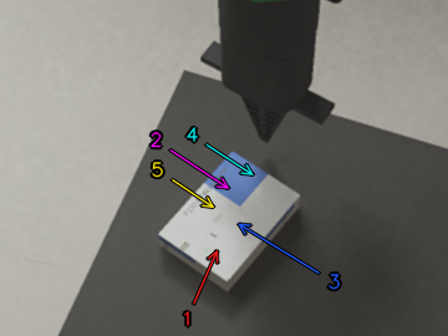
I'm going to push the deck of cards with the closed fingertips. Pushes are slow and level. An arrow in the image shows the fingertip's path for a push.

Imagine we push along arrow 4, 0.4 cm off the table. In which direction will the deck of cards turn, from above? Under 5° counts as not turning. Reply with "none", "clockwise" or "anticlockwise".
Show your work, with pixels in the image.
The push goes from (206, 144) to (252, 174).
In the image, it goes mostly right.
The center of mass is at (230, 220).
The push's line passes above the center of mass.
Pushing right, above the center of mass, turns it clockwise.
Answer: clockwise
